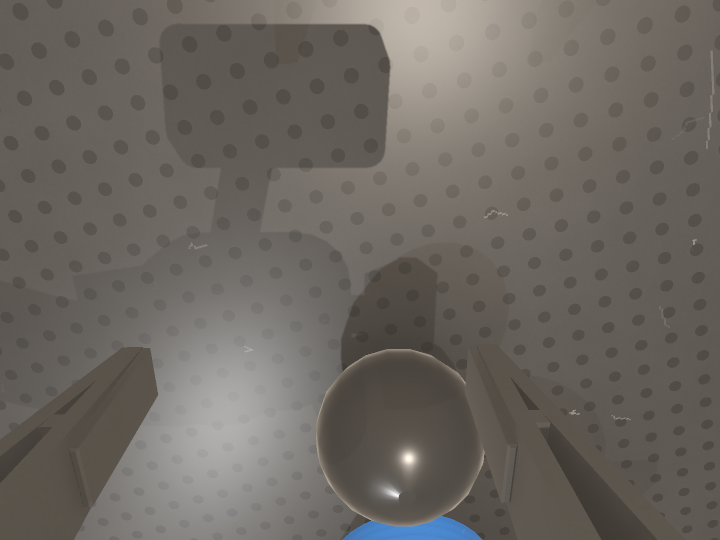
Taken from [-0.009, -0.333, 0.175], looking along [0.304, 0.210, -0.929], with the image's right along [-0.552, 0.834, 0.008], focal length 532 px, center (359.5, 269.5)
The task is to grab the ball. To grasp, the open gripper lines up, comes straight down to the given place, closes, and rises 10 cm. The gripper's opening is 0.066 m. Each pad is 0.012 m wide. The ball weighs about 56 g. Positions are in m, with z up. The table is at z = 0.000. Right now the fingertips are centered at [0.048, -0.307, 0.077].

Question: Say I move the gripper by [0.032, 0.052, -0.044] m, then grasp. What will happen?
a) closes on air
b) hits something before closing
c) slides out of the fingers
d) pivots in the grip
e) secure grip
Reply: e
